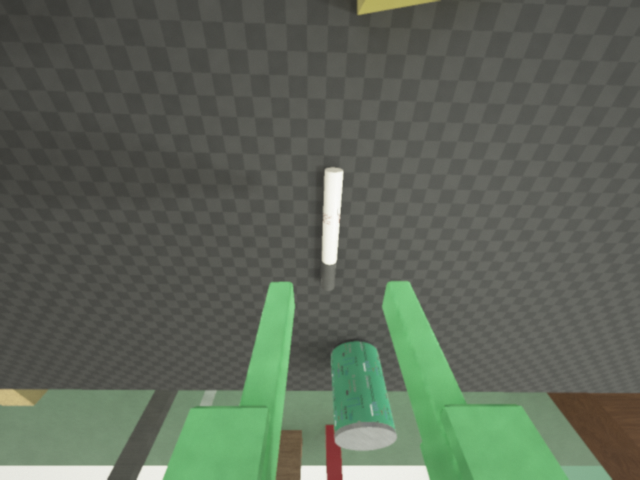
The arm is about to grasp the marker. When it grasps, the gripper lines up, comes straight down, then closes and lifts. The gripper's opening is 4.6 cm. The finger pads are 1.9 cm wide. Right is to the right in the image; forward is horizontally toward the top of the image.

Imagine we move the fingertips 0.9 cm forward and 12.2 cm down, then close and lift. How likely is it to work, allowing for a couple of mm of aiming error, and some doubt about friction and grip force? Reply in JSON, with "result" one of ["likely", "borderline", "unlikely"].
{"result": "borderline"}

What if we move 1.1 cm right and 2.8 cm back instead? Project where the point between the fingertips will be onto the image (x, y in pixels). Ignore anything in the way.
[355, 329]

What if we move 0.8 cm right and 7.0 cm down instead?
[342, 226]

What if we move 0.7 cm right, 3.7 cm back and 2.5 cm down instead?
[343, 306]

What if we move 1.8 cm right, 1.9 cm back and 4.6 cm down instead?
[357, 266]

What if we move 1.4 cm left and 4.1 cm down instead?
[313, 249]

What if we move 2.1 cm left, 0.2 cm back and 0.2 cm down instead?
[299, 295]

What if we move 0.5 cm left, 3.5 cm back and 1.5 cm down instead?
[327, 316]

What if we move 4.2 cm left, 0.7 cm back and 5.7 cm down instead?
[274, 244]
